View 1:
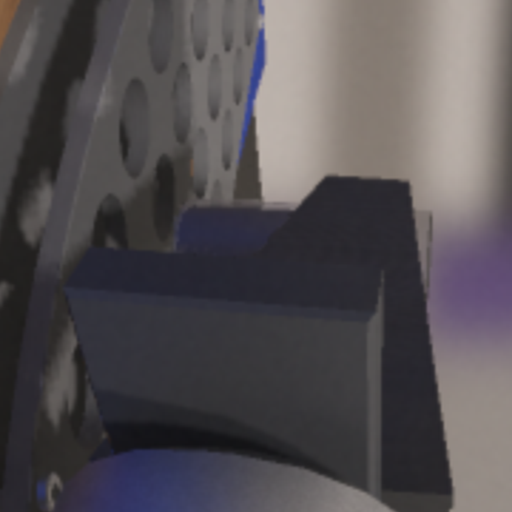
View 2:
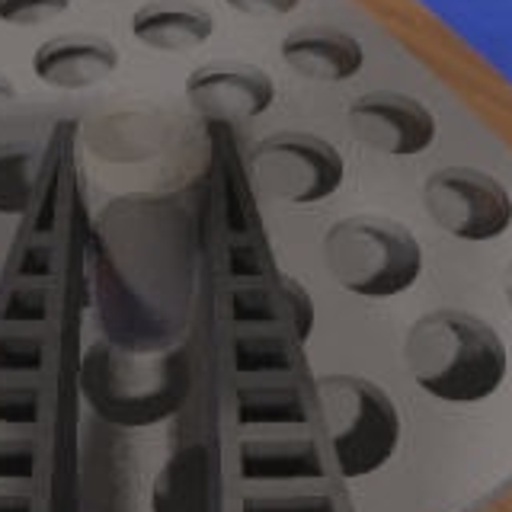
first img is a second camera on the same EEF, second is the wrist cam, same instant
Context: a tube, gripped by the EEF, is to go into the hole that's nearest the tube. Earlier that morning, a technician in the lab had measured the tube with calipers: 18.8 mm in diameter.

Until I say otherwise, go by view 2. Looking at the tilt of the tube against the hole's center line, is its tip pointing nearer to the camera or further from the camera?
further
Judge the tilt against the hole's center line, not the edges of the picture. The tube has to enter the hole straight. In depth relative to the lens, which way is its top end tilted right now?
Toward the lens
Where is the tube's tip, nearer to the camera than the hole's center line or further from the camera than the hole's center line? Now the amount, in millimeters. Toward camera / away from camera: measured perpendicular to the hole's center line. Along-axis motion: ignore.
further, 4 mm
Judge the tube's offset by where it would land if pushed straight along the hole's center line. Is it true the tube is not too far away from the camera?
No
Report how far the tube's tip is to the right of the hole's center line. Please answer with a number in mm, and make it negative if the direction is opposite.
+2
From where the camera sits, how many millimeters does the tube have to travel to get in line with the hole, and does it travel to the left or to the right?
2 mm, to the left
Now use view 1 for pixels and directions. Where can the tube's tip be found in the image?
(182, 244)
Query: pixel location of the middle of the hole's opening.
(110, 249)
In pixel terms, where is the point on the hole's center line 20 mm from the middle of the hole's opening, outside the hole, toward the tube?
(205, 250)
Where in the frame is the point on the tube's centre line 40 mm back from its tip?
(378, 255)
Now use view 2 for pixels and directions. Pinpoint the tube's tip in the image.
(143, 318)
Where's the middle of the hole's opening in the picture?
(135, 375)
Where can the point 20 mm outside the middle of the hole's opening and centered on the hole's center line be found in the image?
(132, 323)
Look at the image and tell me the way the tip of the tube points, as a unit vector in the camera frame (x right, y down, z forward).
[-0.01, 0.60, 0.80]
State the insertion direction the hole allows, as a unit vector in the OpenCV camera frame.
[0.00, 0.63, 0.77]
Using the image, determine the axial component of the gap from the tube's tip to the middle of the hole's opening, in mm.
14 mm
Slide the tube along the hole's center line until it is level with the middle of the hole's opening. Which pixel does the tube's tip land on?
(144, 354)
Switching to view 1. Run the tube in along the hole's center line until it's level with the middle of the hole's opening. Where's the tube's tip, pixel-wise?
(118, 244)
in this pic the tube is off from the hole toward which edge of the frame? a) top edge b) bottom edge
a
